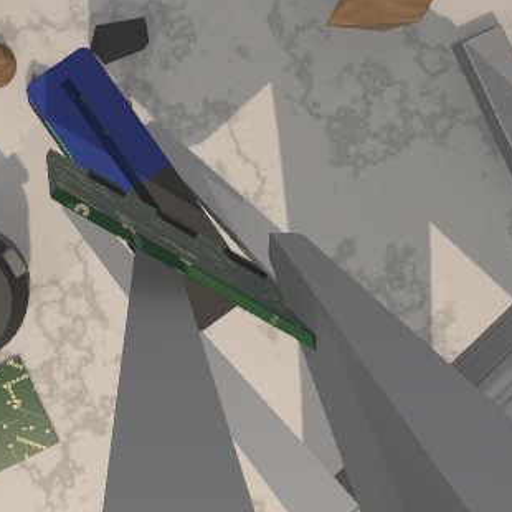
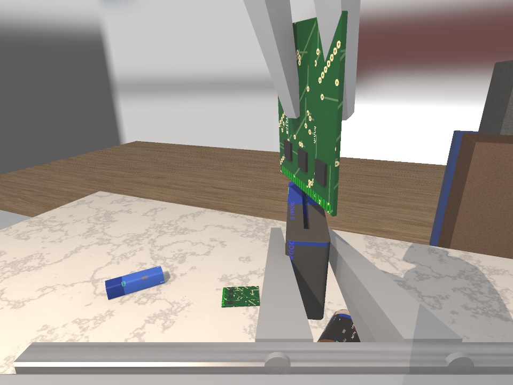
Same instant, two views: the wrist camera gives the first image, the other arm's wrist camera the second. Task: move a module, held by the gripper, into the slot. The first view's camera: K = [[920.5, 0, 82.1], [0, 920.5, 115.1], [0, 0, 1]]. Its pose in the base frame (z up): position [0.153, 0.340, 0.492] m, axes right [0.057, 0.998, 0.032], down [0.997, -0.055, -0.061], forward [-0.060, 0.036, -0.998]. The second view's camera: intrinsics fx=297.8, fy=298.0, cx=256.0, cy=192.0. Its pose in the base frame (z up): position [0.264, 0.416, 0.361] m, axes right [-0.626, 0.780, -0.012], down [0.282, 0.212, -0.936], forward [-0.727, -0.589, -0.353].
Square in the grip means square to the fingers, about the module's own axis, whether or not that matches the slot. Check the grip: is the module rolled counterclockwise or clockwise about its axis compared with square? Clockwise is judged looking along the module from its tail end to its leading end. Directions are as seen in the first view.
clockwise
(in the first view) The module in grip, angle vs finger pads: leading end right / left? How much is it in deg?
left, 3 degrees
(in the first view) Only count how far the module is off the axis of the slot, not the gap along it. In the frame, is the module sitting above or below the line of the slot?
Below
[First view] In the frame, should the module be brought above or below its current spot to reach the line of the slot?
Above
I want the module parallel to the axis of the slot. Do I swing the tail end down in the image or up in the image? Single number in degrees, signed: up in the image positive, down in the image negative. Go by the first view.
5
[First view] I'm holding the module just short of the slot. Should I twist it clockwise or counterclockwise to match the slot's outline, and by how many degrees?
Clockwise, 25 degrees.
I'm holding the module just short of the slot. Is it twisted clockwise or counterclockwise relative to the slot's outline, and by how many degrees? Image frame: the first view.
Counterclockwise, 25 degrees.
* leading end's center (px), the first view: (155, 213)
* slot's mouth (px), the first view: (133, 178)
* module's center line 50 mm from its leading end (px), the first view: (202, 268)
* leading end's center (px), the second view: (304, 190)
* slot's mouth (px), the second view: (304, 202)
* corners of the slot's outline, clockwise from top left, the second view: (301, 184), (305, 184), (309, 229), (303, 228)
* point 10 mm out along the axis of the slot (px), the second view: (306, 181)
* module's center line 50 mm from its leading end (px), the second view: (304, 57)
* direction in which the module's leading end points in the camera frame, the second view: [0.07, 0.90, 0.43]
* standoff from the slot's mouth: 8.8 mm
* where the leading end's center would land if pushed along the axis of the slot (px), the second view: (303, 209)
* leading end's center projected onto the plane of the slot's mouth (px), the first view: (149, 210)
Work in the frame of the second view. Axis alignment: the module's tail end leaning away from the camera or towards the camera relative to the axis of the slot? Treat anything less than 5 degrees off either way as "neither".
neither
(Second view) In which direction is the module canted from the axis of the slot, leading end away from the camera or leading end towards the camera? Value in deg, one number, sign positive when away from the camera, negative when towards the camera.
4
